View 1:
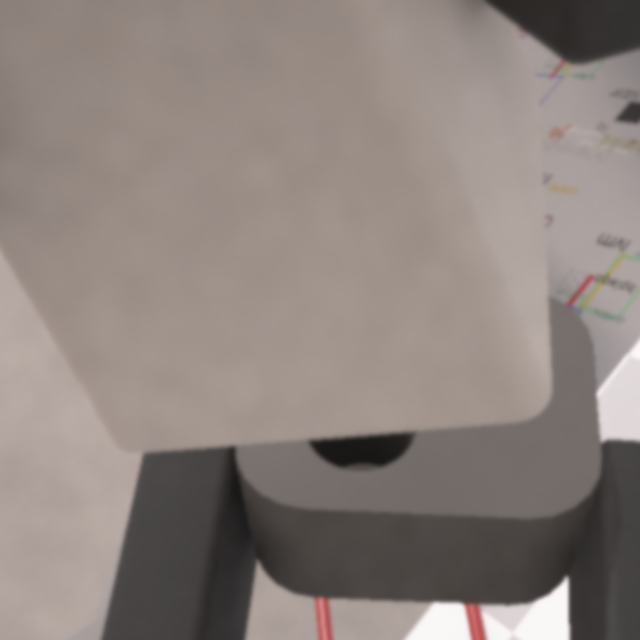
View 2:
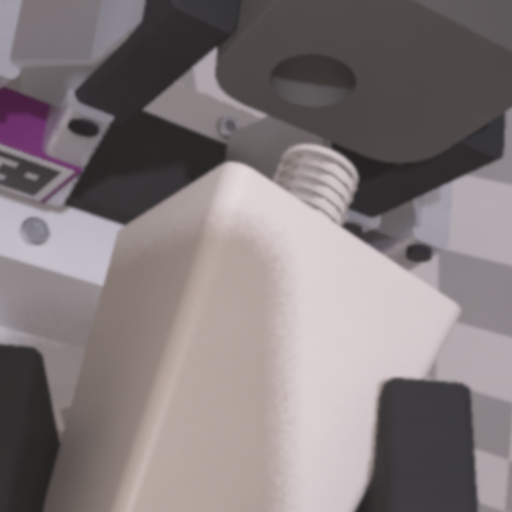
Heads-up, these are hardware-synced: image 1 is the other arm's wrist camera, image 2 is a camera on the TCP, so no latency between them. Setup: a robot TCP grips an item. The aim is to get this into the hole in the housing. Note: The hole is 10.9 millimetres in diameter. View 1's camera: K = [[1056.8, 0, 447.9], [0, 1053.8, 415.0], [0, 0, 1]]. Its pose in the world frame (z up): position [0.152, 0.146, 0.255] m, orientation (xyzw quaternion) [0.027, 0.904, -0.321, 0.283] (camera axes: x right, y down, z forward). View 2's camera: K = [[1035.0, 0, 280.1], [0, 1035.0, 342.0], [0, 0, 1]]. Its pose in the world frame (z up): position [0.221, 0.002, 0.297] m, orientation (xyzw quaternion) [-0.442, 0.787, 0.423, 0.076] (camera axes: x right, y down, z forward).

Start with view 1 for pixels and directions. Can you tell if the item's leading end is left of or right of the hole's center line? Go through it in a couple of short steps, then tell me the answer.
Tip at [382, 352], hole at [360, 424]
Gap along the axis ≈ 11.5 mm
Pushed straight in, it lands at [382, 427]
Its miss has a component of 21.5 px right
Scale that way ≈ 10.31 px/mm
Offset = 21.5 / 10.31 = 2.1 mm
Final answer: Right

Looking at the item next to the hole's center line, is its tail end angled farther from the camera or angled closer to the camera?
Closer

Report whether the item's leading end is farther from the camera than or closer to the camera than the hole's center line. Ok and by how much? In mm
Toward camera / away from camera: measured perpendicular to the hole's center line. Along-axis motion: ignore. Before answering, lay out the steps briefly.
View 1: tip at [382, 352], hole at [360, 424]
View 2: tip at [321, 166], hole at [312, 81]
Let g be the gap along the axis, d the offset away from view 1's camera, and s the offset to the right in view 1
s ≈ 2.1 mm
In view 1 it looks 6.4 mm out along the axis: 0.59 g + 0.81 d - 0.01 s = 6.4
In view 2 it looks 10.1 mm out along the axis: 0.81 g - 0.52 d + 0.28 s = 10.1
Solving: g = 11.5 mm, d = -0.4 mm
Final answer: Closer, 0.4 mm

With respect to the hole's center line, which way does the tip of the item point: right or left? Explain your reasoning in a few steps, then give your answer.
Tip at [382, 352]
30 mm back along its center line: [268, 110]
If it were straight, that would be at [383, 59]
The difference has a component of 114.8 px left
At about 15.52 px/mm, that's 114.8 / 15.52 = 7.4 mm
Its tail end leans asin(7.4 / 30) = 14° that way, so its tip points right
Final answer: Right
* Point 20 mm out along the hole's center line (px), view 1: [357, 282]
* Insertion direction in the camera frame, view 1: [-0.05, 0.59, 0.80]
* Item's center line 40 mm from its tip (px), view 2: [203, 466]
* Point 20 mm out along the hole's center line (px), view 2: [304, 222]
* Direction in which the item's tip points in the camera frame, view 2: [0.33, -0.87, 0.35]
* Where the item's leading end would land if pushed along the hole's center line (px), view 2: [325, 88]
